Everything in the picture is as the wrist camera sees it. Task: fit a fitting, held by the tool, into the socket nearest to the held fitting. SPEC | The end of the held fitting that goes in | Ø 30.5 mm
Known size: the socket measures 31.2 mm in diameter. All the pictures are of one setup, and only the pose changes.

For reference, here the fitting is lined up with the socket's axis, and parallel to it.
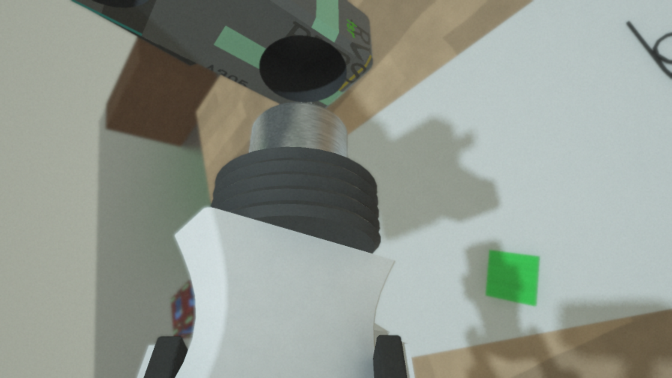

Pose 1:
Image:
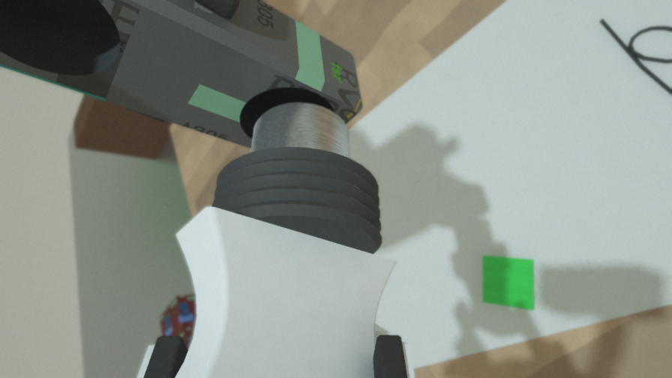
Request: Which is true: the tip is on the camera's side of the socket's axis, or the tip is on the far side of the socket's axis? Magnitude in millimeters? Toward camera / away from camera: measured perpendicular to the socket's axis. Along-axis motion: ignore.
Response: camera's side, 0.5 mm
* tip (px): (302, 133)
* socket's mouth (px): (288, 121)

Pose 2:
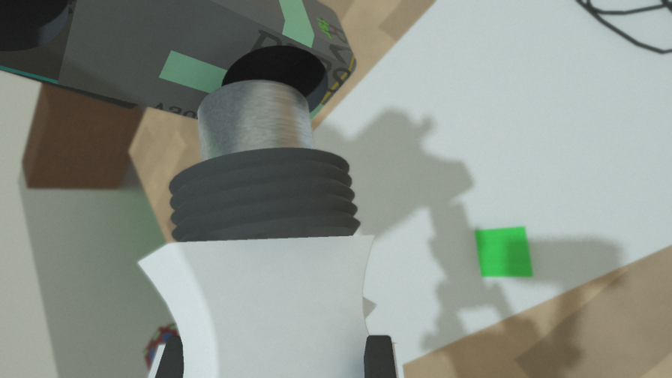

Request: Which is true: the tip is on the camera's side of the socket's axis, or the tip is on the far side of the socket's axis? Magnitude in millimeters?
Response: far side, 0.3 mm
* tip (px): (254, 109)
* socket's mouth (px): (276, 90)

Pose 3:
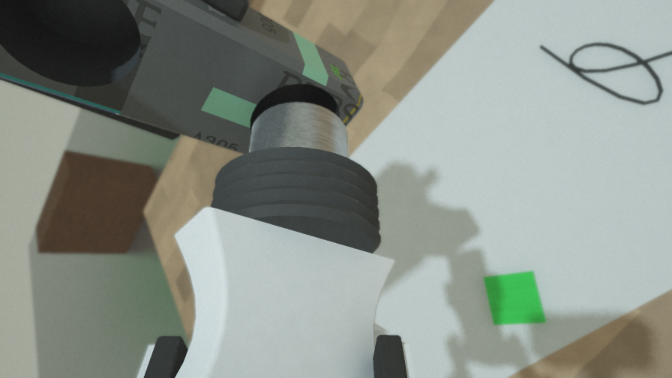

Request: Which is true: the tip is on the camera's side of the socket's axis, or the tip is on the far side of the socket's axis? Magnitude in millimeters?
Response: camera's side, 3.4 mm
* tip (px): (300, 133)
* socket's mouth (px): (296, 123)

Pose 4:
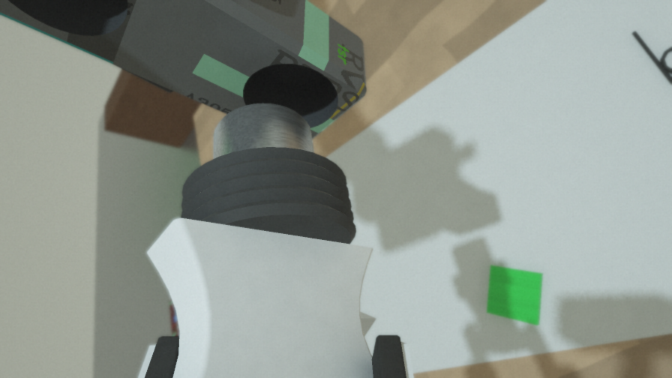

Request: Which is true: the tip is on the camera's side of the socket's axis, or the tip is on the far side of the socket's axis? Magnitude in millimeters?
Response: far side, 4.2 mm
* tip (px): (263, 134)
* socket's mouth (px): (291, 100)

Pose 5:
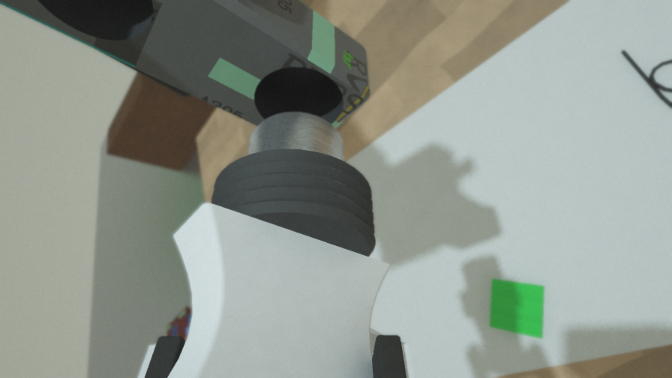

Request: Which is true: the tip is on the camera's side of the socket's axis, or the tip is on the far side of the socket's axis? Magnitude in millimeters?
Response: far side, 2.6 mm
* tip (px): (297, 143)
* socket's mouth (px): (299, 103)

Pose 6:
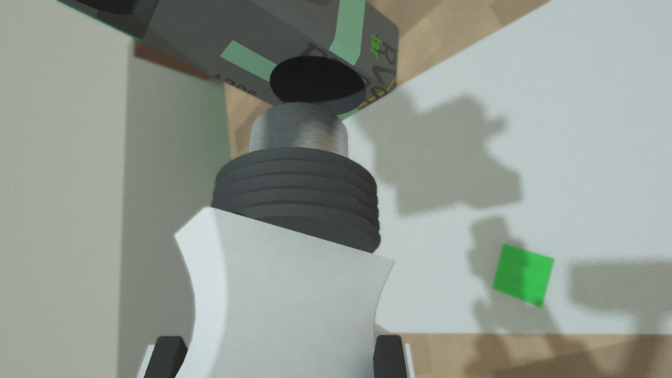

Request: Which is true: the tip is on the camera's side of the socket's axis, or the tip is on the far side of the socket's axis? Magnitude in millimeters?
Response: far side, 5.5 mm
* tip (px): (300, 133)
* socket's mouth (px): (317, 89)

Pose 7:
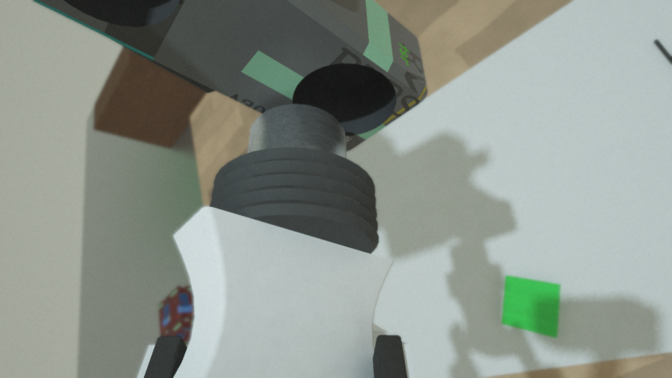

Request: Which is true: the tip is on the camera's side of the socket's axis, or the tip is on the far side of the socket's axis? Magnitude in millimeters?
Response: far side, 12.4 mm
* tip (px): (298, 135)
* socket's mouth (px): (344, 104)
